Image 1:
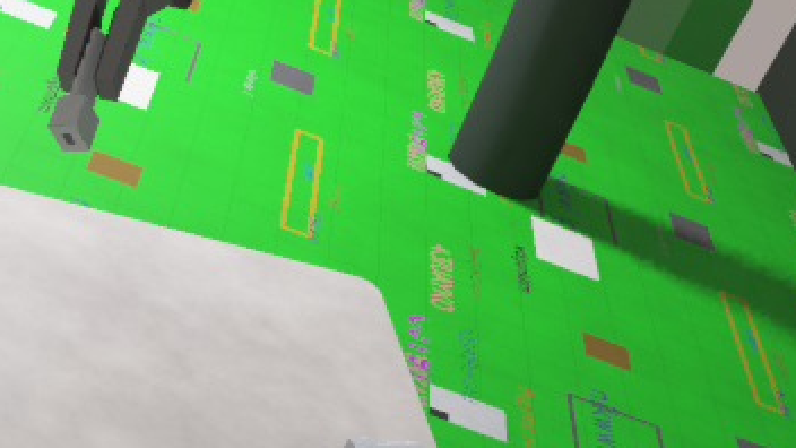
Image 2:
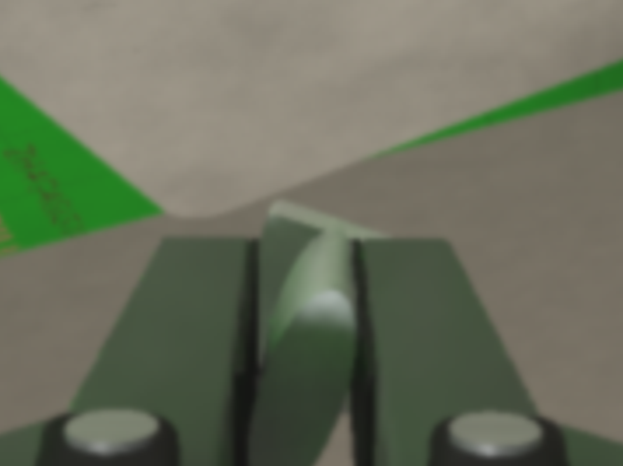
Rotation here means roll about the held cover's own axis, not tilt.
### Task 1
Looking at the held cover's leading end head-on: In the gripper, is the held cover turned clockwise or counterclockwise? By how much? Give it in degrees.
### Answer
18 deg counterclockwise
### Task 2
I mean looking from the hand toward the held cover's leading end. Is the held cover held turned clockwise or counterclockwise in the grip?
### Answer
Clockwise
